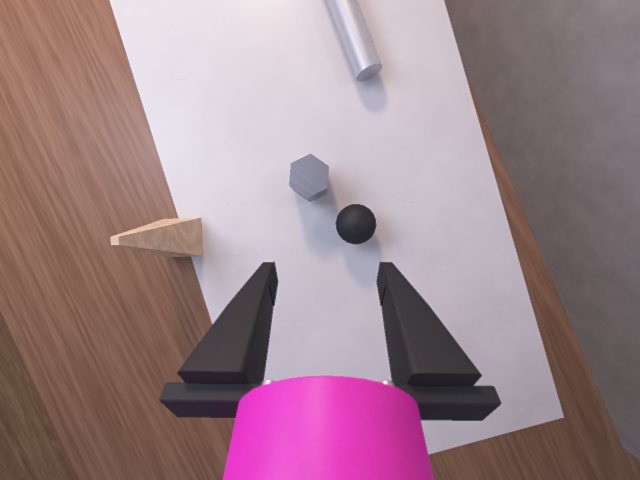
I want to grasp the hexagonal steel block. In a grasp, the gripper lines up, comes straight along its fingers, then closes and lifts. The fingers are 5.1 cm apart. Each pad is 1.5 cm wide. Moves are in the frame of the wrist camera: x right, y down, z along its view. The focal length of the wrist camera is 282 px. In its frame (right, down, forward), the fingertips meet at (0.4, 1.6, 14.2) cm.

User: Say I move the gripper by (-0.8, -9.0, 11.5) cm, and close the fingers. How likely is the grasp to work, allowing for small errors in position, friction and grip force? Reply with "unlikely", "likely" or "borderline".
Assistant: likely
